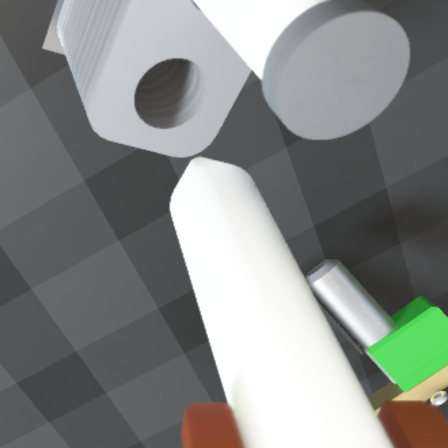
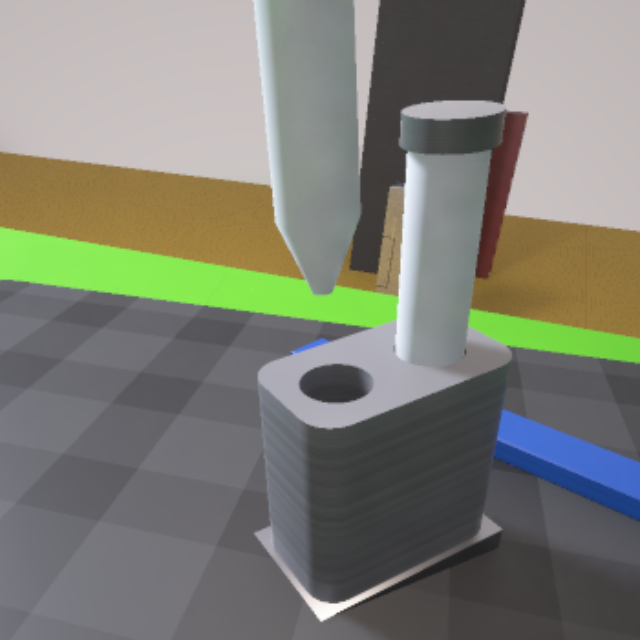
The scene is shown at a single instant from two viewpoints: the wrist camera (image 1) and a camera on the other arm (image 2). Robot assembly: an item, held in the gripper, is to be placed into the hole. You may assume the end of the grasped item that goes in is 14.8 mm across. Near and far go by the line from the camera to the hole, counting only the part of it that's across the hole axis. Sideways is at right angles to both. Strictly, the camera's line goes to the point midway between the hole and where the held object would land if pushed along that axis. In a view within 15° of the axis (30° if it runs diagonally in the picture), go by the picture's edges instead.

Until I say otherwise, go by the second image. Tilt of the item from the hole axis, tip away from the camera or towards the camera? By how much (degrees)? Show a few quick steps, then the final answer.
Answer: If it were straight, the item would be seen about 66° from end-on
It's seen about 73° from end-on
Its rear end leans 73 - 66 = 7° away from the camera, so its tip points towards the camera
So: 7 deg towards
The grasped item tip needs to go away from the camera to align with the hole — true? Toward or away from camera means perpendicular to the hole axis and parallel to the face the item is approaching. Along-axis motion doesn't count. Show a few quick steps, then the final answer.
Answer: The second image: tip at [322, 292], hole at [336, 382]
The first image: tip at [198, 165], hole at [170, 94]
Let g be the gap along the axis, d the offset away from the second image's camera, and s the offset to the right in the second image
s ≈ -2.5 mm
In the second image it looks 16.5 mm out along the axis: 0.85 g + 0.52 d + 0.01 s = 16.5
In the first image it looks 14.0 mm out along the axis: 0.5 g - 0.86 d - 0.06 s = 14.0
Solving: g = 21.6 mm, d = -3.5 mm
So: yes
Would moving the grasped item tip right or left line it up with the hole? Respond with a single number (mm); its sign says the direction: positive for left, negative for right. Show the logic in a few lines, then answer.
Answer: Tip at [322, 292], hole at [336, 382]
Gap along the axis ≈ 21.6 mm
Pushed straight in, it lands at [324, 392]
Its miss has a component of 12.0 px left
Scale that way ≈ 4.91 px/mm
Offset = 12.0 / 4.91 = 2.4 mm
So: -2.4
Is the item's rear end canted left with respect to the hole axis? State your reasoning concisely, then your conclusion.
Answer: Tip at [322, 292]
30 mm back along its center line: [310, 108]
If it were straight, that would be at [320, 110]
The difference has a component of 9.6 px left
At about 6.4 px/mm, that's 9.6 / 6.4 = 1.5 mm
Its rear end leans asin(1.5 / 30) = 3° that way, so its tip points right
So: yes
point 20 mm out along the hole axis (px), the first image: [198, 141]
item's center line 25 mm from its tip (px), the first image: [228, 239]
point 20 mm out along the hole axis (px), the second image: [336, 292]
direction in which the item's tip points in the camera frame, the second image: [0.12, 0.86, 0.50]
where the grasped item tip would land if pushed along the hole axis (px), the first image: [169, 113]
